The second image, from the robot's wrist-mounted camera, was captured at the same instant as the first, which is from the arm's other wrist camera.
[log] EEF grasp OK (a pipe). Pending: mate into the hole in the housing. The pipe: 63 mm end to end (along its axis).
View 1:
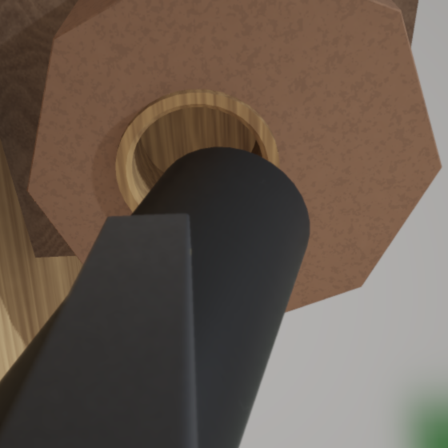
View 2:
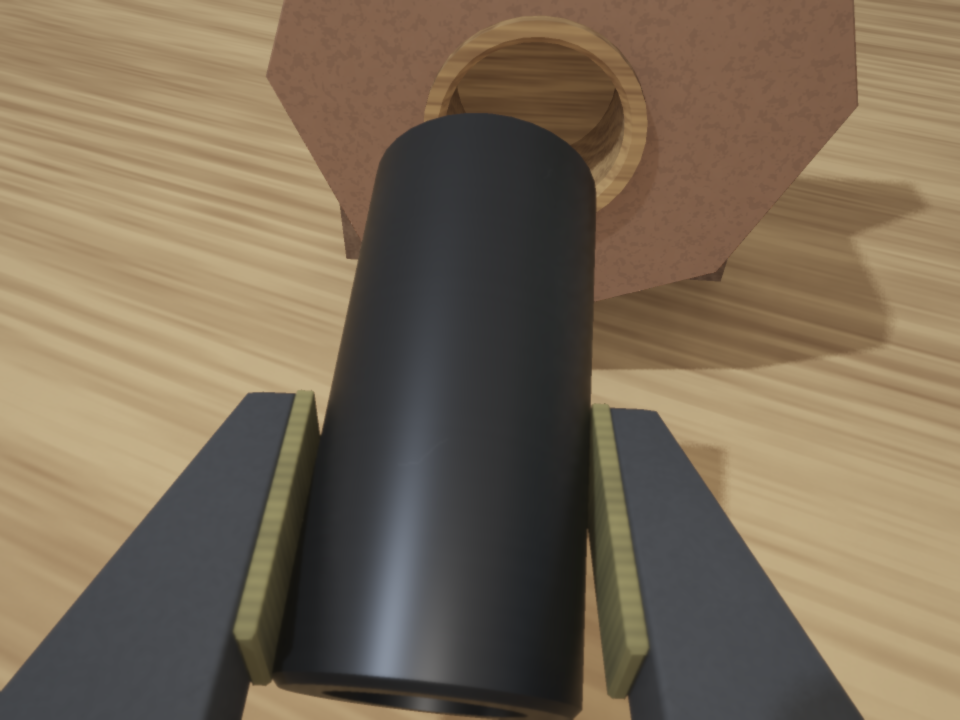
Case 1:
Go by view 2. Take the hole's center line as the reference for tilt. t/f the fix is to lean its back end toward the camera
true
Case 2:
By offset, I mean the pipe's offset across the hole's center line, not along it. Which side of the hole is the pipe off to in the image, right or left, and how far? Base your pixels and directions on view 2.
Left, 7 mm
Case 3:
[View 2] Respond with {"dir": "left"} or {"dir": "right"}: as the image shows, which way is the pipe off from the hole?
{"dir": "left"}
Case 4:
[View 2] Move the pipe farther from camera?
Yes
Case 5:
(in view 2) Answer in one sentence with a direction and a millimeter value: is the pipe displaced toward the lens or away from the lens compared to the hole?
It is displaced 7 mm toward the lens.
